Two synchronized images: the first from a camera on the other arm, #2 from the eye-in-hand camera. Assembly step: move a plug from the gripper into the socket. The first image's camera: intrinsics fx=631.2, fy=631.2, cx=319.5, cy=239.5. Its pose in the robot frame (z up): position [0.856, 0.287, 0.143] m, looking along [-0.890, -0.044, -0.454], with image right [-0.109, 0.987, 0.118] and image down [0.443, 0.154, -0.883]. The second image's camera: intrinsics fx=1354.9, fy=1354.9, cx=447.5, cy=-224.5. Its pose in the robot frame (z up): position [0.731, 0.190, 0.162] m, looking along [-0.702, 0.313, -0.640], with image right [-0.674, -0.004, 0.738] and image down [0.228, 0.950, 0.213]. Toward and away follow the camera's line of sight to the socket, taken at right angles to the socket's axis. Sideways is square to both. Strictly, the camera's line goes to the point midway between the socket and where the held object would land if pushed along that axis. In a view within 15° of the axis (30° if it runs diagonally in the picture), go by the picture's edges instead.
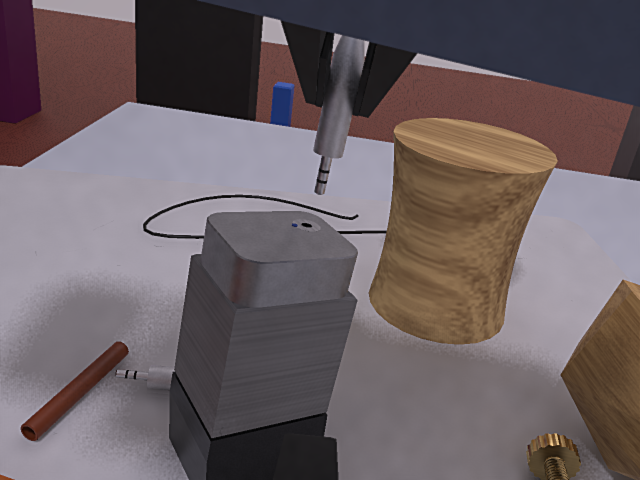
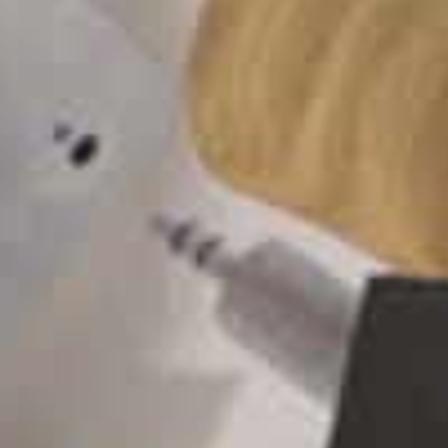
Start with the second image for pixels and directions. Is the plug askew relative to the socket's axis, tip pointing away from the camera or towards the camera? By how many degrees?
1° away
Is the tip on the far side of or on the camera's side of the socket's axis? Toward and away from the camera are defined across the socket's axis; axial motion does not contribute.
Far side
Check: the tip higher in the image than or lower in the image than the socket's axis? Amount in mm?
1.3 mm lower
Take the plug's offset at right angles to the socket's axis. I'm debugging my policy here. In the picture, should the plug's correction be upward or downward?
Upward
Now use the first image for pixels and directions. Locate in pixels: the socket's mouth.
(306, 225)
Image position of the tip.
(319, 193)
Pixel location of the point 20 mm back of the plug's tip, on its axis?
(331, 134)
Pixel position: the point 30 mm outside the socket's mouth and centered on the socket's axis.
(326, 139)
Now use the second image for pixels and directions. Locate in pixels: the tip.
(157, 218)
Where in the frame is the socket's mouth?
(84, 150)
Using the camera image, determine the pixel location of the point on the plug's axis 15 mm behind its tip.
(261, 290)
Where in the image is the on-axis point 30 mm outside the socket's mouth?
(286, 291)
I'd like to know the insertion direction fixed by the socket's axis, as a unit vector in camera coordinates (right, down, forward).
[-0.78, -0.28, 0.56]
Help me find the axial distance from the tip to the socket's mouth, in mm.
12.0
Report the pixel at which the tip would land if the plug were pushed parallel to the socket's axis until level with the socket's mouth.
(82, 165)
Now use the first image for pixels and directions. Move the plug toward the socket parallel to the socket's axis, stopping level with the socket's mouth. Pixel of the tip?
(311, 226)
